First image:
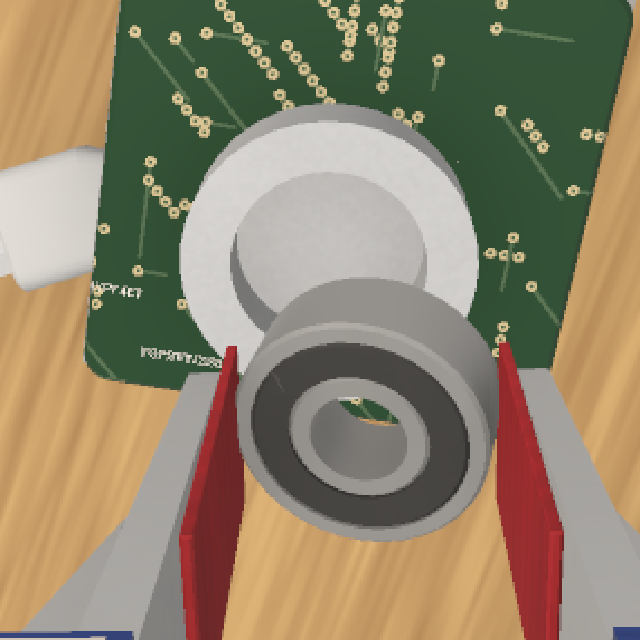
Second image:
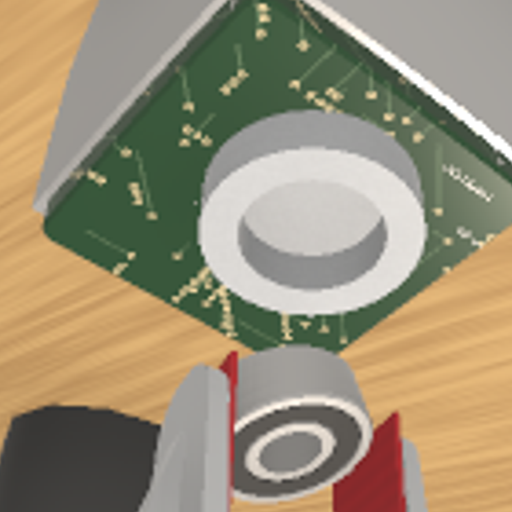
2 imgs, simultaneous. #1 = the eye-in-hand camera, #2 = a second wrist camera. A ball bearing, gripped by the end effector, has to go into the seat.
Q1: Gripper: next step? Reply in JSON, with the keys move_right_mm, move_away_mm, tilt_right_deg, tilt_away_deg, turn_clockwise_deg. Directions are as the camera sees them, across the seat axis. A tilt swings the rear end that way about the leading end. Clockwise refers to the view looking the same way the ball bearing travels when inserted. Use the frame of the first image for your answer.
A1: {"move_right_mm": -4.2, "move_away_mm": 1.0, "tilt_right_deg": 12, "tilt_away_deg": -8, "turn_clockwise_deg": 0}
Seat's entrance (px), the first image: (328, 266)
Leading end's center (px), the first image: (378, 386)
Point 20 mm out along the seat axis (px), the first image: (322, 354)
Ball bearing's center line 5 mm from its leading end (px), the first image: (363, 425)
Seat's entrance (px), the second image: (312, 237)
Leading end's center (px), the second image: (275, 404)
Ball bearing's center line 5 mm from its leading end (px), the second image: (286, 440)
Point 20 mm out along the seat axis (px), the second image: (313, 357)
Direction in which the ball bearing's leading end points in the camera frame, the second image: [-0.25, -0.78, 0.57]
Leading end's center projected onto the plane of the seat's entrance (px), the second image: (278, 229)
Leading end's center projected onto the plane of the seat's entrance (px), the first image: (373, 257)

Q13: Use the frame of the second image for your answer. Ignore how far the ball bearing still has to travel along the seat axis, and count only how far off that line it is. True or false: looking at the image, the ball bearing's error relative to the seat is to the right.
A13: False

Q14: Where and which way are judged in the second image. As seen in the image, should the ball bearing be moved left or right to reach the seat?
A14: Right
